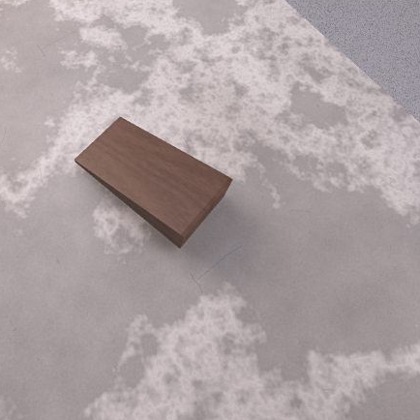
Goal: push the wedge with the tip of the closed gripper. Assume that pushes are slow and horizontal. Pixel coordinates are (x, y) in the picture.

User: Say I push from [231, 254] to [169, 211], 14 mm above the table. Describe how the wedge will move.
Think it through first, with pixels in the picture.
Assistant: In the picture, it goes mostly left.
The center of mass is at [161, 183]. Projected to the push's height, it's at [162, 179].
The push's line passes below the center of mass.
Pushing left, below the center of mass, turns it clockwise.
Answer: It slides, and turns clockwise by about 10° (seen from above).
